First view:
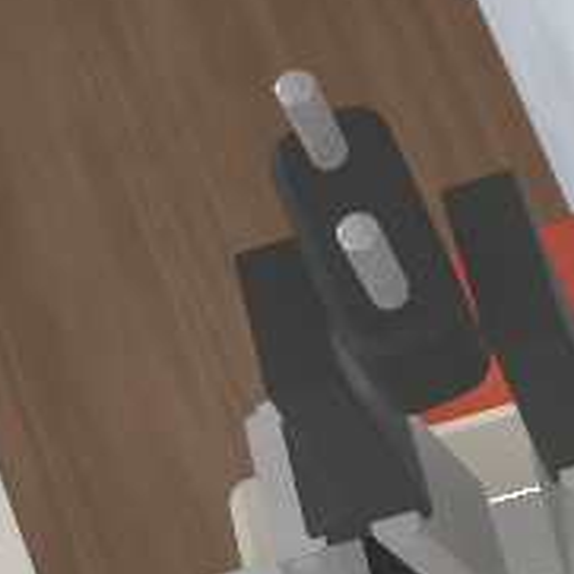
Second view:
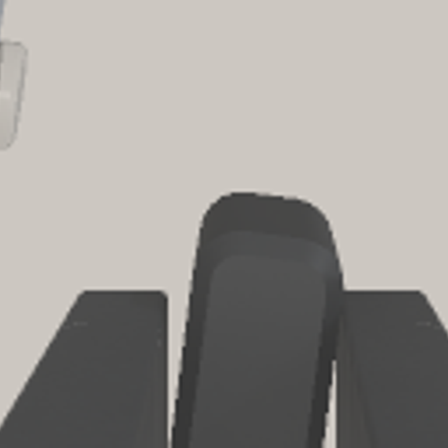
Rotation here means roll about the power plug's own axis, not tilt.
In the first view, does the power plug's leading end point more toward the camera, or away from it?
toward

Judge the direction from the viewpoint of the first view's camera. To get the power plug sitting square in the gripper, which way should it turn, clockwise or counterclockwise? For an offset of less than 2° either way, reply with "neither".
clockwise
